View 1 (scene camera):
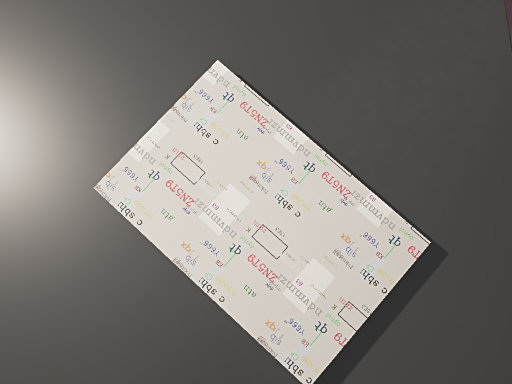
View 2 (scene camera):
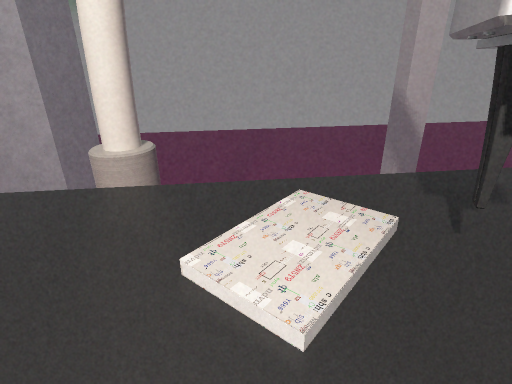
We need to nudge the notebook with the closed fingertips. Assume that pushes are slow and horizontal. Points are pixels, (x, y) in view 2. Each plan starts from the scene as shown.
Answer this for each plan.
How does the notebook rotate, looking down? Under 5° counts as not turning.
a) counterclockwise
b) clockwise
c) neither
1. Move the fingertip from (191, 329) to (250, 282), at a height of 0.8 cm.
c
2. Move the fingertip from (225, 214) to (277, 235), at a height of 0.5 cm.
c
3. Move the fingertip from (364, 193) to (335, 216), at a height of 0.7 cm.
c
